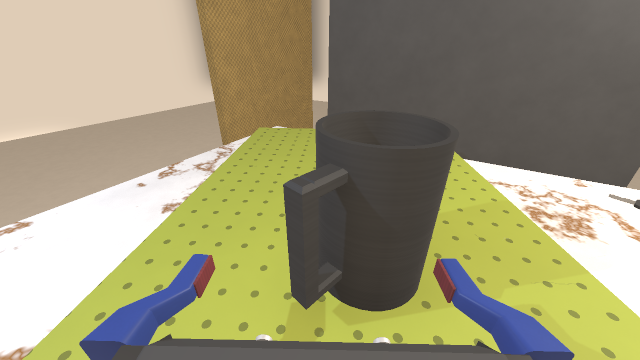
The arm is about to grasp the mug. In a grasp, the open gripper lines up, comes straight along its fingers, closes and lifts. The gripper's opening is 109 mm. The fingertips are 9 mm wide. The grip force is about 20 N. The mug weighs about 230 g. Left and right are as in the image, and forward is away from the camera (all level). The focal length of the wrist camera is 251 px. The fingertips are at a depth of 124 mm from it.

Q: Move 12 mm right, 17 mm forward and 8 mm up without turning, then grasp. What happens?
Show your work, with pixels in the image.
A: Open fingertips: (244, 226) and (446, 229)
Their height above the table: 54 mm
Way in: clear.
The fingers overlap it by 25 mm from their tips.
Width at the pads: 73 mm
Once gripped, the pads press on it about 10° from head-on.
Weight: about 230 g
Center of mass: (366, 217)
The pads can hold that.
Answer: It's held firmly, and lifts cleanly.
